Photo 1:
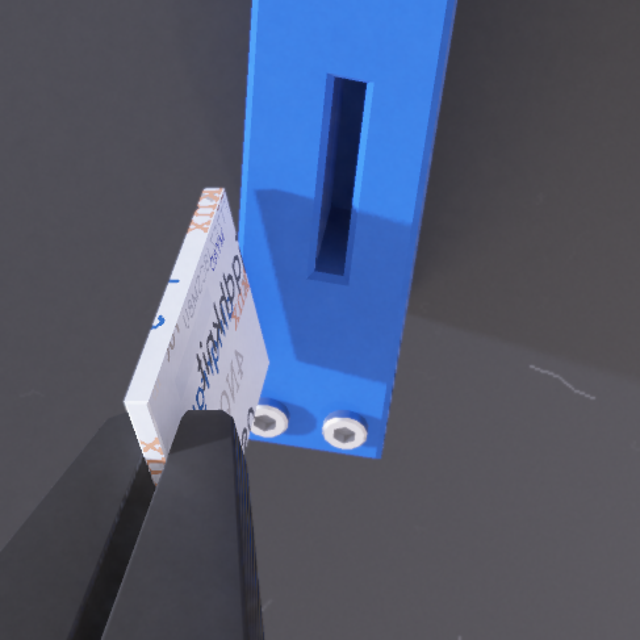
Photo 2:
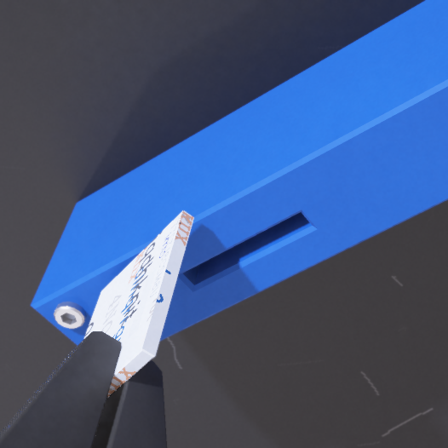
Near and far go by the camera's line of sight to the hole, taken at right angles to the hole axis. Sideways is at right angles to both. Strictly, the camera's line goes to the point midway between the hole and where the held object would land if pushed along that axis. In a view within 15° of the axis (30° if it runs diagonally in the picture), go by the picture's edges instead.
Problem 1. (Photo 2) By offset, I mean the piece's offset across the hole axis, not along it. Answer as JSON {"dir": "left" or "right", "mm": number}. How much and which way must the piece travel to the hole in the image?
{"dir": "right", "mm": 15.5}

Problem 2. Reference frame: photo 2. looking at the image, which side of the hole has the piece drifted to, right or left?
left

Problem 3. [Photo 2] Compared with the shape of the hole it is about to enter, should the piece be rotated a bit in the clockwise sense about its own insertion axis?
Yes
